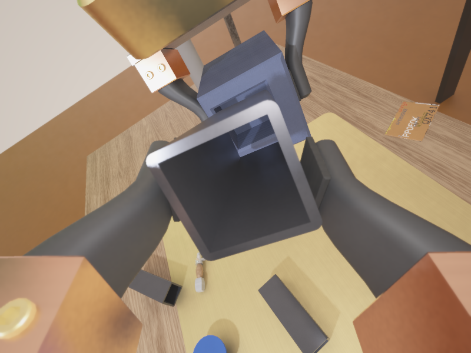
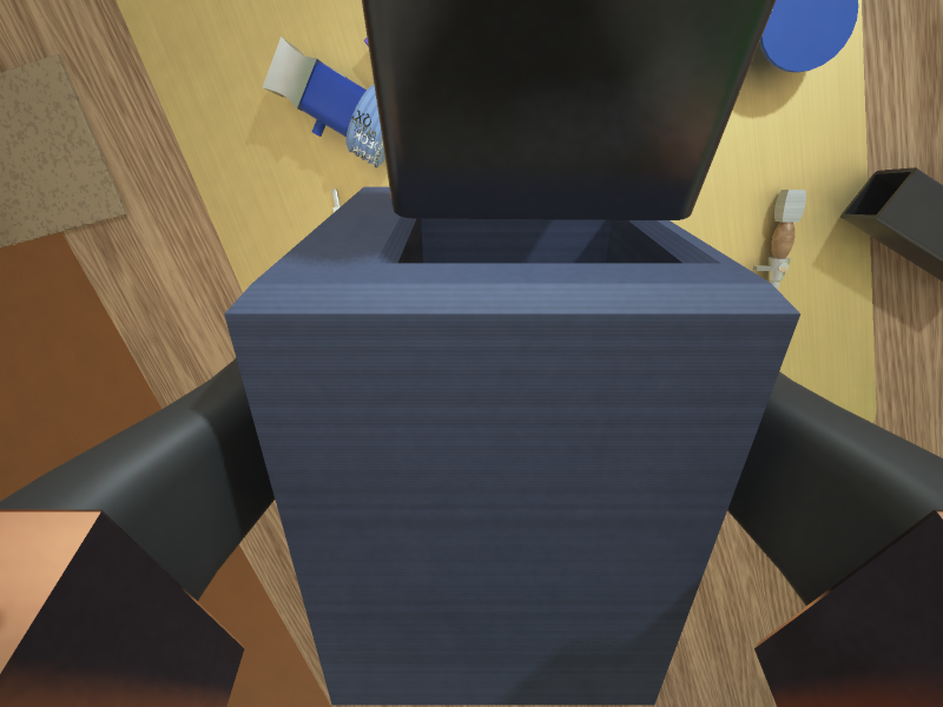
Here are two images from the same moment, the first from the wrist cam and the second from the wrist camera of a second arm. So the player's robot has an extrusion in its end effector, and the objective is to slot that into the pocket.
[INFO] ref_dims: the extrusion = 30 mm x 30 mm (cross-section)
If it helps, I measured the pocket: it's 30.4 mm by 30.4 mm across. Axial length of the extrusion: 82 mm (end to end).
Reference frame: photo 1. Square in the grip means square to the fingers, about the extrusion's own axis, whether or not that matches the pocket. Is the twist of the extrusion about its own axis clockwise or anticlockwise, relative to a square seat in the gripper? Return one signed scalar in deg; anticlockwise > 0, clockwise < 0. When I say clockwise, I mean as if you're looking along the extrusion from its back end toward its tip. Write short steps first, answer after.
Across its tip, its midline runs from (226,138) to (278,116)
Square in the fingers, that would run from (224,127) to (280,128)
So it's rolled about 25° anticlockwise
Answer: 25

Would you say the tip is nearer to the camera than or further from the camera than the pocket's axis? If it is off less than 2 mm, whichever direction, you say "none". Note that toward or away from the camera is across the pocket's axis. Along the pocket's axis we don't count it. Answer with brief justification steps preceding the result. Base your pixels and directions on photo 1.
Photo 1: tip at (251,127), pocket at (250,120)
Photo 2: tip at (533,147), pocket at (528,222)
Let g be the gap along the axis, d the offset away from photo 1's camera, and s the offset to the right in photo 1
s ≈ 0.0 mm
In photo 1 it looks 3.9 mm out along the axis: 0.45 g + 0.89 d = 3.9
In photo 2 it looks 8.5 mm out along the axis: 0.97 g + 0.22 d + 0.03 s = 8.5
Solving: g = 8.8 mm, d = -0.1 mm
Answer: none

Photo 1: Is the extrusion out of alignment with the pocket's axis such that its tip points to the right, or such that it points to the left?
right

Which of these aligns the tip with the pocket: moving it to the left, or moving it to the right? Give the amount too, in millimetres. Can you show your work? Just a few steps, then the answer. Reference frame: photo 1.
Tip at (251,127), pocket at (250,120)
Gap along the axis ≈ 8.8 mm
Pushed straight in, it lands at (250,120)
Its miss has a component of 0.1 px to the left
Scale that way ≈ 1.78 px/mm
Offset = 0.1 / 1.78 = 0.1 mm
Answer: 0.1 mm right

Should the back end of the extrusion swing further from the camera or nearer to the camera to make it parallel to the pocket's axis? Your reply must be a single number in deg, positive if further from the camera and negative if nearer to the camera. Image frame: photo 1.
20

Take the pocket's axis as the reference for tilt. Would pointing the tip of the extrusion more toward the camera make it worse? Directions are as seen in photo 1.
No

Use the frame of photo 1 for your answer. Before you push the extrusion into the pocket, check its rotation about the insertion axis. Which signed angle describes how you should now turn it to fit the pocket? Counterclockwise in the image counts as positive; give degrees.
+2°

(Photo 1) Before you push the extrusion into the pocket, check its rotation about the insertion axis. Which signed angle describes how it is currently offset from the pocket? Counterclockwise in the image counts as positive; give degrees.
-2°
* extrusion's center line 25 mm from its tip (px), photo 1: (249,137)
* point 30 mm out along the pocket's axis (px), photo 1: (256,149)
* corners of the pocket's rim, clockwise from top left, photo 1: (213,110), (264,83), (284,130), (238,151)
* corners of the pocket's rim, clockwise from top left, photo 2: (420,199), (615,199), (698,258), (392,258)
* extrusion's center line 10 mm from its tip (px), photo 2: (542,51)
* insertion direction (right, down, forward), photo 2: [0.00, 0.87, 0.48]
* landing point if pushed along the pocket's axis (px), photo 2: (528,222)
